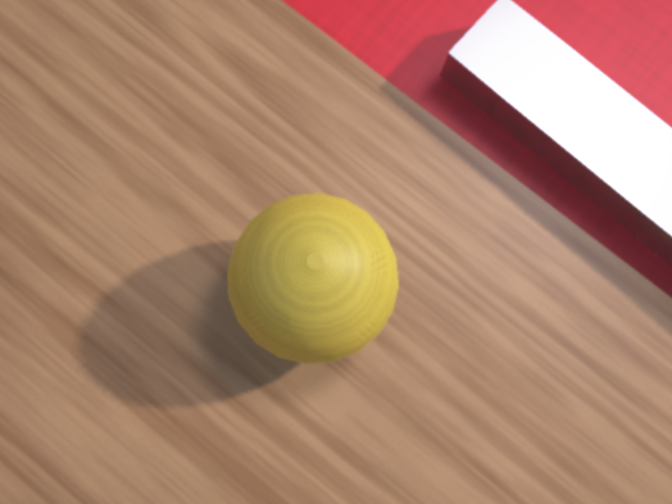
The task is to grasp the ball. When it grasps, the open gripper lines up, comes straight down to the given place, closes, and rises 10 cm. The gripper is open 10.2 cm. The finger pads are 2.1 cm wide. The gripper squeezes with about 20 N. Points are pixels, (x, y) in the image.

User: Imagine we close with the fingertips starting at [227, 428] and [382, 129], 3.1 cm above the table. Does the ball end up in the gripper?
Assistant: Yes
